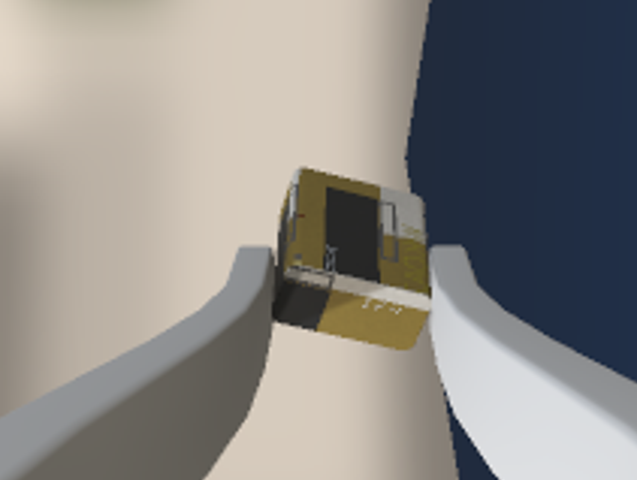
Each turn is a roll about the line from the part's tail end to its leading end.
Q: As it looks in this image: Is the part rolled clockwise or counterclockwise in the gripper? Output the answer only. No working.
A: Clockwise

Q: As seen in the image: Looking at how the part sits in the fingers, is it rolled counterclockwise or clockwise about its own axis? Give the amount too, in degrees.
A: Clockwise, 17°

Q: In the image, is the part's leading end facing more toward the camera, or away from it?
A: Away

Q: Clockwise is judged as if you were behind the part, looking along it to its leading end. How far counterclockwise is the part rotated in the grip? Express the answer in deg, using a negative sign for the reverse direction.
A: -17
